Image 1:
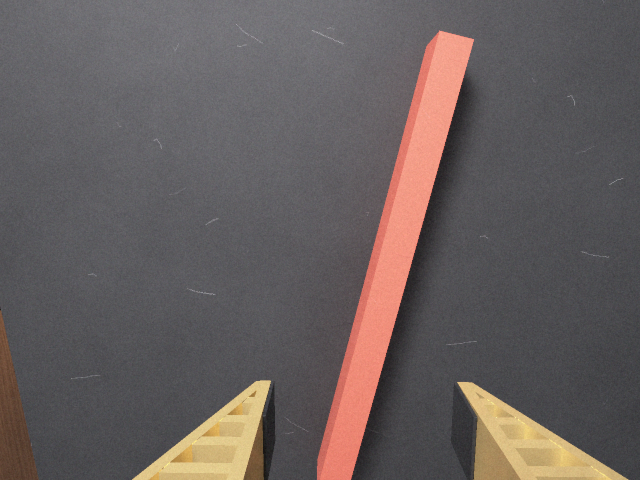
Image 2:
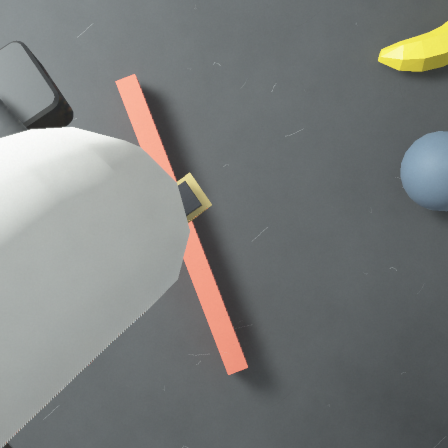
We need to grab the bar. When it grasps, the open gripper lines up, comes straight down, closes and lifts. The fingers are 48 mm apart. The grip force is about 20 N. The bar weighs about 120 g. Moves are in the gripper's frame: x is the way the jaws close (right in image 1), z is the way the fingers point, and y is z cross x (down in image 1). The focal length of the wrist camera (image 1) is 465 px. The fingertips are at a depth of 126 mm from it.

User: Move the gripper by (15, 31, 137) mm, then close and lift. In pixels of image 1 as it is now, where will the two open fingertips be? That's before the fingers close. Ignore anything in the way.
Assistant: (327, 335) and (412, 335)

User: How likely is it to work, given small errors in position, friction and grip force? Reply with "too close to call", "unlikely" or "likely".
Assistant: likely
